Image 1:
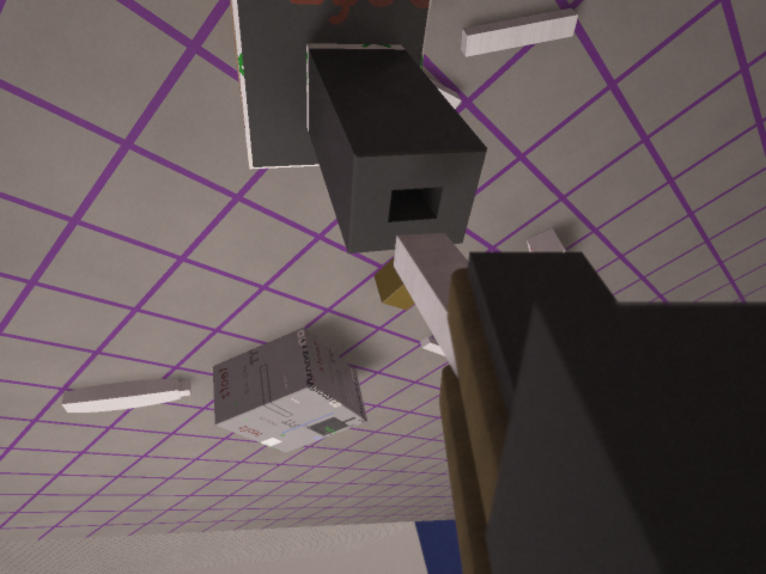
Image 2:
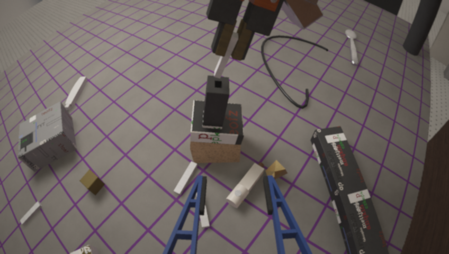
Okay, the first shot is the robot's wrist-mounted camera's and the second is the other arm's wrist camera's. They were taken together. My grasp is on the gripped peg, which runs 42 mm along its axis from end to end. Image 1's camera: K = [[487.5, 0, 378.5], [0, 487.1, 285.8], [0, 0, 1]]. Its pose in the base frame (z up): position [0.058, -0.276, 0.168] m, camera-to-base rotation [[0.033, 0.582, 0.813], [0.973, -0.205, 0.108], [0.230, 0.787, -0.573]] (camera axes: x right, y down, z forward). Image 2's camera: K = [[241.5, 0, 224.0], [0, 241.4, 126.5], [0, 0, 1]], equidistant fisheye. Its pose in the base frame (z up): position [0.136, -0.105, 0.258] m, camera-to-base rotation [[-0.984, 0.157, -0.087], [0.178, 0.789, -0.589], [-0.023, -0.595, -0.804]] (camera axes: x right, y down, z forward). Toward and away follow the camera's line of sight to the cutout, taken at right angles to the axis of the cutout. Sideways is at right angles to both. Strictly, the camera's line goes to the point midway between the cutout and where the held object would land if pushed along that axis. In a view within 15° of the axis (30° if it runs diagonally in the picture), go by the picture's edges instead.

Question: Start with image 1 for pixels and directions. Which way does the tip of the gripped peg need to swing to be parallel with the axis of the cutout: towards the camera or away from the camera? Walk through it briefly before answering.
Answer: If it were straight, the gripped peg would be seen about 44° from end-on
It's seen about 34° from end-on
Its tail end leans 44 - 34 = 10° towards the camera, so its tip points away from the camera
Answer: Towards
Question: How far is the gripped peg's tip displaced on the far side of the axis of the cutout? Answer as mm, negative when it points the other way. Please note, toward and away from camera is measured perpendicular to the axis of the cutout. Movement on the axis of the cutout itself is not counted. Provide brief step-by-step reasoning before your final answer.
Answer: Image 1: tip at [419, 249], cutout at [415, 204]
Image 2: tip at [217, 74], cutout at [218, 84]
Let g be the gap along the axis, d the offset away from image 1's camera, and s the offset to the right in image 1
s ≈ -2.7 mm
In image 1 it looks 6.4 mm out along the axis: 0.63 g + 0.77 d + 0.02 s = 6.4
In image 2 it looks 8.0 mm out along the axis: 0.73 g - 0.4 d - 0.55 s = 8.0
Solving: g = 9.3 mm, d = 0.7 mm
Answer: 0.7
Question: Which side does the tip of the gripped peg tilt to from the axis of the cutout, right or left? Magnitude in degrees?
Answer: Left, 5°
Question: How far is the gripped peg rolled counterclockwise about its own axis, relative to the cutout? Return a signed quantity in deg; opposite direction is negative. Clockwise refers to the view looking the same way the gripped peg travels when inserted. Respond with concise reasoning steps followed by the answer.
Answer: Across its tip, its midline runs from [395, 250] to [442, 248]
Matched to the cutout, that would run from [395, 251] to [442, 247]
So it's rolled about 2° clockwise
Answer: -2
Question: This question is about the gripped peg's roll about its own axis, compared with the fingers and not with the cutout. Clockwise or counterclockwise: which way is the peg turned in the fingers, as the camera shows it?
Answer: clockwise
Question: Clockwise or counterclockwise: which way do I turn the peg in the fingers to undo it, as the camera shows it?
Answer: counterclockwise
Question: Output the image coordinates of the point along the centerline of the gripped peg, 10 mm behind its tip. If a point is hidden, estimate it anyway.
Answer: [441, 282]
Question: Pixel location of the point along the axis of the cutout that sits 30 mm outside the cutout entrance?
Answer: [485, 337]
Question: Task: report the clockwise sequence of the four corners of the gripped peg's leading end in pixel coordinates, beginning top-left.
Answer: [396, 235], [444, 233], [439, 262], [393, 265]
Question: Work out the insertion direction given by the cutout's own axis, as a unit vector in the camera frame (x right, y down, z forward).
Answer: [-0.25, -0.68, 0.69]
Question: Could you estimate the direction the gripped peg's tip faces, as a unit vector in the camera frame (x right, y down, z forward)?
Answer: [-0.26, -0.53, 0.81]
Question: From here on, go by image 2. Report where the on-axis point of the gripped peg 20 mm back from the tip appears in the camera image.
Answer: [224, 57]
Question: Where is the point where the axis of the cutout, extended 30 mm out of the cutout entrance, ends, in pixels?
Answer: [222, 57]
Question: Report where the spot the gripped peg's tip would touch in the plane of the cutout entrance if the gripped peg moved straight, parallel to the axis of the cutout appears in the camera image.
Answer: [216, 82]
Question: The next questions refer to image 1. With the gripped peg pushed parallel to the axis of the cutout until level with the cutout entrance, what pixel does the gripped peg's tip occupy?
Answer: [402, 215]
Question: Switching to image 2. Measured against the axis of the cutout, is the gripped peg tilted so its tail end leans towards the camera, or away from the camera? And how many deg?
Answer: Away, 1°
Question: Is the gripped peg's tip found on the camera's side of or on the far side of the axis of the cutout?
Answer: Far side
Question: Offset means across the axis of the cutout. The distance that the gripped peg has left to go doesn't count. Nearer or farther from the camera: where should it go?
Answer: nearer
